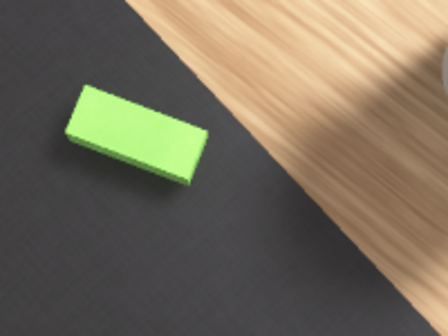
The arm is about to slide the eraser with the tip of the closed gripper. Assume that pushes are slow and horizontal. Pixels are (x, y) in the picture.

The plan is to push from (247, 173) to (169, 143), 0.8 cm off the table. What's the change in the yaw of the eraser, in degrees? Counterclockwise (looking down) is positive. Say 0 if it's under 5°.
0
